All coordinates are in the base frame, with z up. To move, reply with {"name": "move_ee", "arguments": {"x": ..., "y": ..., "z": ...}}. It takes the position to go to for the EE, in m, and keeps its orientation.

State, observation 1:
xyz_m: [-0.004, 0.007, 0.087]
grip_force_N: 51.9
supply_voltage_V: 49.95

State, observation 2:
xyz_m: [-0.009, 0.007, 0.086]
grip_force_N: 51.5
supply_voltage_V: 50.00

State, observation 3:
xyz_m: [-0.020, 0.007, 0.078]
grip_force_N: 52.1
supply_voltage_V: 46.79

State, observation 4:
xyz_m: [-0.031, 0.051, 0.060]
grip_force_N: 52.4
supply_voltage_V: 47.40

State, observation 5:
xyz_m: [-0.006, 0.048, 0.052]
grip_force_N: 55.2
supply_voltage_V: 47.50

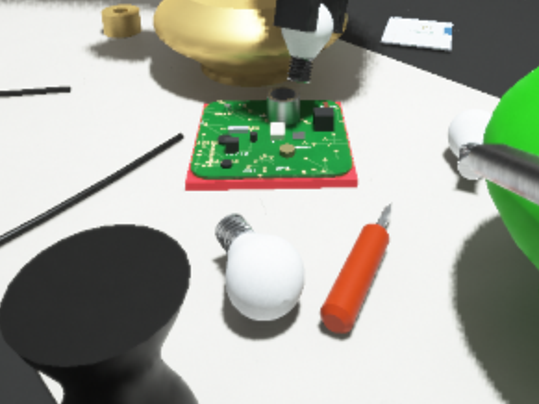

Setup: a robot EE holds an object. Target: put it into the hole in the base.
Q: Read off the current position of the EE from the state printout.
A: [-0.006, 0.048, 0.052]
